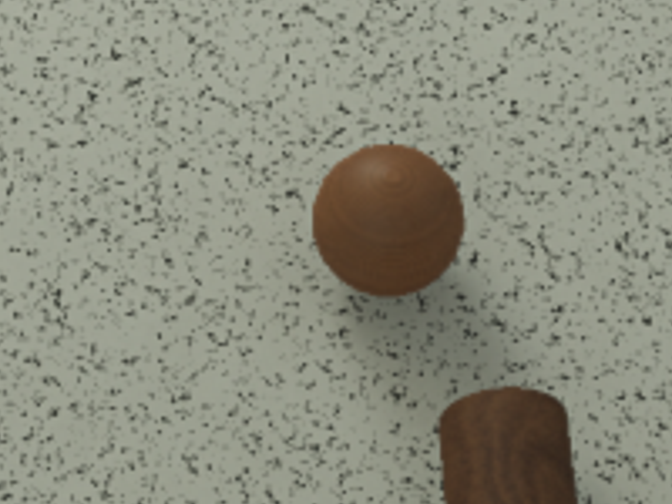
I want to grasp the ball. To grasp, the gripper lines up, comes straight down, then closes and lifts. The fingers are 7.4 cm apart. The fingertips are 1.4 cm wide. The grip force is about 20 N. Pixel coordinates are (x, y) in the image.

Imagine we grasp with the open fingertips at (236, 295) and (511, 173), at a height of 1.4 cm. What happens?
It's held firmly, and lifts cleanly.
